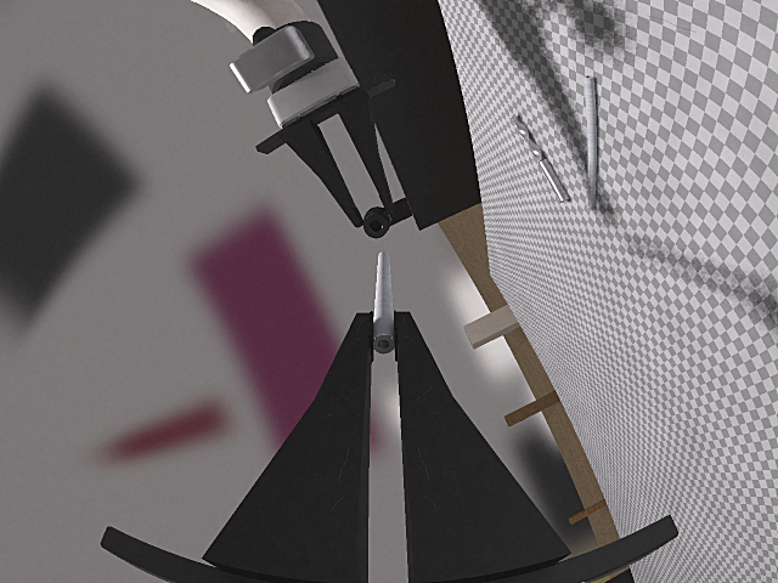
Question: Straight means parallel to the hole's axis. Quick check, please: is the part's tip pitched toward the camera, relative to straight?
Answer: No

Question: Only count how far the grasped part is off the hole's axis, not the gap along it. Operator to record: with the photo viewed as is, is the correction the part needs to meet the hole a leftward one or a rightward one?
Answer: Leftward

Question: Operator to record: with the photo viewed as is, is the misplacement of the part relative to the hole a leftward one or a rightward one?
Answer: Rightward

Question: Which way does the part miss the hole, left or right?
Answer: right

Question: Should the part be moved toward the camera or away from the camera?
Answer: toward the camera

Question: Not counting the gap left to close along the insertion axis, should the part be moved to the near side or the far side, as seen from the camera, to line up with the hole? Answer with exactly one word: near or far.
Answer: near

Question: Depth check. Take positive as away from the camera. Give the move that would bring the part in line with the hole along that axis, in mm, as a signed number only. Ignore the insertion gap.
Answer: -20
